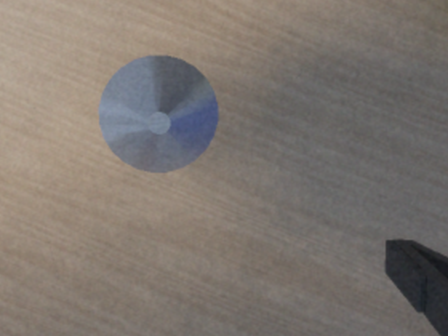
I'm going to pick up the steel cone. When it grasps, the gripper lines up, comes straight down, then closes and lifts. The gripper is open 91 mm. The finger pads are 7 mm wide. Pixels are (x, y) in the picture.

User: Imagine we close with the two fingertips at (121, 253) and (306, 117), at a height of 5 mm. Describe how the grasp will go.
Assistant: The fingers miss it, and close on air.
